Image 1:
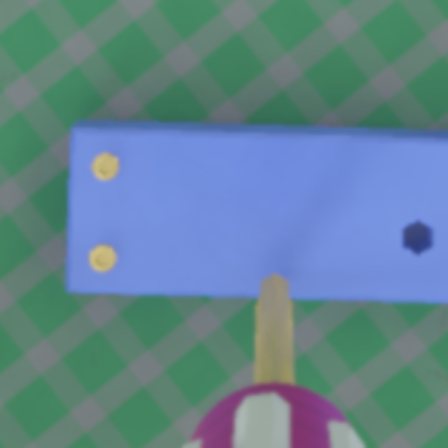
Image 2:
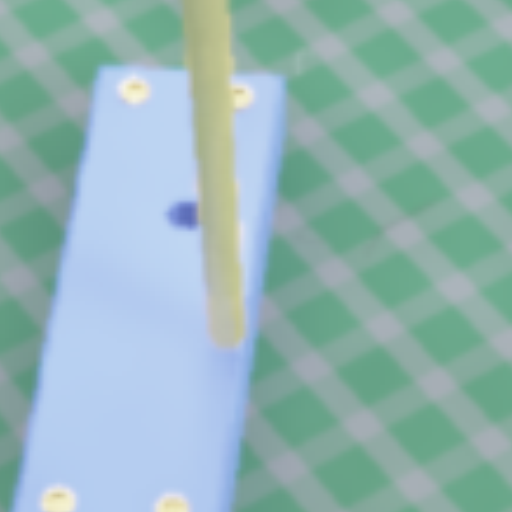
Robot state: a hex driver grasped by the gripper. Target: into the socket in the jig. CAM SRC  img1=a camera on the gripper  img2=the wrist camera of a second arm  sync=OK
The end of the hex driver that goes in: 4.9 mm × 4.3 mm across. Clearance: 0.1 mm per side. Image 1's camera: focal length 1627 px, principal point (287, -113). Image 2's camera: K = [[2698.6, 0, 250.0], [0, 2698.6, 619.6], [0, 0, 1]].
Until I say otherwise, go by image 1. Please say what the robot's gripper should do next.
Shift the hex driver 21.5 mm right and 7.2 mm up in the image. Then guide it straight in.
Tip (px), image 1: (274, 288)
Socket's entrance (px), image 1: (417, 237)
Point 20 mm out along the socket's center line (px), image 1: (430, 267)
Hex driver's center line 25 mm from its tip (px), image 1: (274, 333)
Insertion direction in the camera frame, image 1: [-0.01, 0.01, 1.00]
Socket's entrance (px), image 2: (186, 214)
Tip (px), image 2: (227, 337)
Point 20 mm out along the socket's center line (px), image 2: (177, 102)
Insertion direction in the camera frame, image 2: [0.04, 0.56, 0.83]
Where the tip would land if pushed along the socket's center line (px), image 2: (227, 346)
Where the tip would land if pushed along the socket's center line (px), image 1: (274, 285)
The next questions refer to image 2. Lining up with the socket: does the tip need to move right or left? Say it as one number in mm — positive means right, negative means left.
-4.0
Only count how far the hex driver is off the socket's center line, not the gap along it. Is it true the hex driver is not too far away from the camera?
Yes
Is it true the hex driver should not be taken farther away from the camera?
No
